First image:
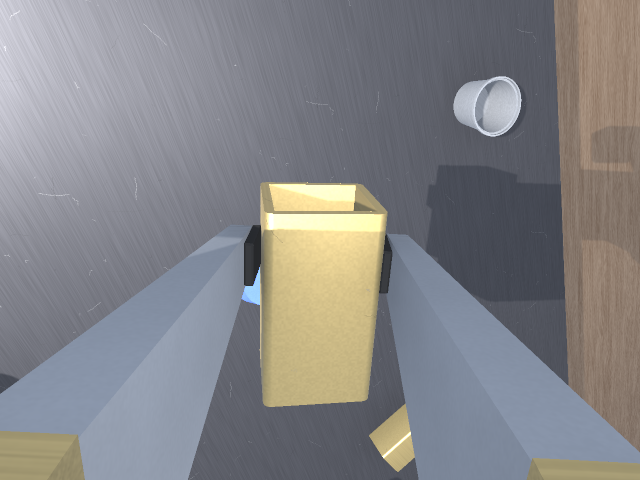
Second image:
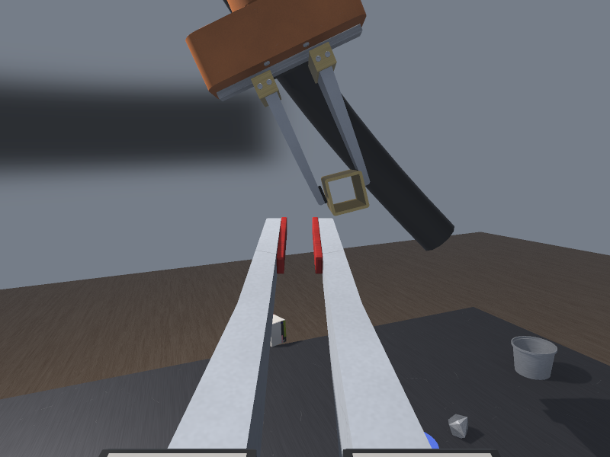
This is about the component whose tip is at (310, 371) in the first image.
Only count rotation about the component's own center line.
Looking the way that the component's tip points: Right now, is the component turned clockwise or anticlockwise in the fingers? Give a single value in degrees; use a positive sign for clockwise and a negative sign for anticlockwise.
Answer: -10

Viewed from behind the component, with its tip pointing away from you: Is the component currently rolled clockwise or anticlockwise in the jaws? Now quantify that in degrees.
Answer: Anticlockwise, 10°
